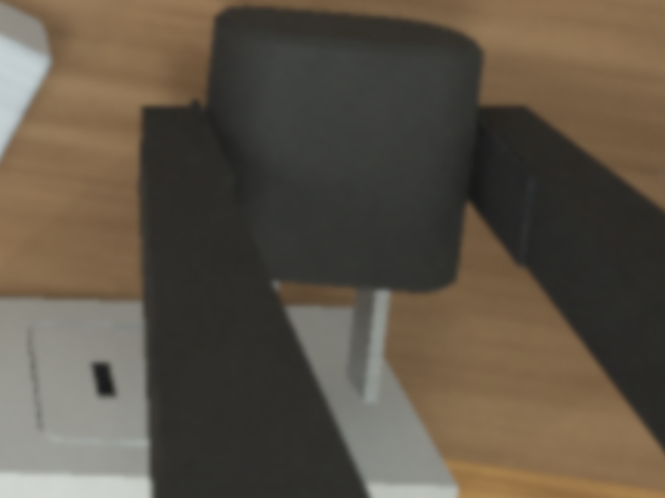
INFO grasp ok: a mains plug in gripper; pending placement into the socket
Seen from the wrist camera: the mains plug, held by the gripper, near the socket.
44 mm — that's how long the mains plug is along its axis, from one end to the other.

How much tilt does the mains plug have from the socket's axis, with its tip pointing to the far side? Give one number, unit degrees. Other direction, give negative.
-7

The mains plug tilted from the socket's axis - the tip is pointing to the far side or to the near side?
Near side

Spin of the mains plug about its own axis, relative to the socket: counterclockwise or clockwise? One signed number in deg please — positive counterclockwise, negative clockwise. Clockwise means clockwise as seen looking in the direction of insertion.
0

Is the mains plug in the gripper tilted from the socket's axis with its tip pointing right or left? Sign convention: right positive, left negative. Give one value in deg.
-1

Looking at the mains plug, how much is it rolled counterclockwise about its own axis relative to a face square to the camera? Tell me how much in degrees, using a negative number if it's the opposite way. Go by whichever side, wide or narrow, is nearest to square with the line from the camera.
19

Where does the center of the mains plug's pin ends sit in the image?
(307, 387)

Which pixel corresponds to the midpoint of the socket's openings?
(155, 381)

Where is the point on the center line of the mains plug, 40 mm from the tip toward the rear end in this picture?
(343, 55)

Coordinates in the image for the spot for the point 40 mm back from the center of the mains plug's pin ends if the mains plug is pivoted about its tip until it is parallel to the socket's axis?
(336, 67)

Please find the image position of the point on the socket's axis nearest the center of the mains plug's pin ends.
(157, 361)

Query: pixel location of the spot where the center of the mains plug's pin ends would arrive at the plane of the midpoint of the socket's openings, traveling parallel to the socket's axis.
(305, 407)
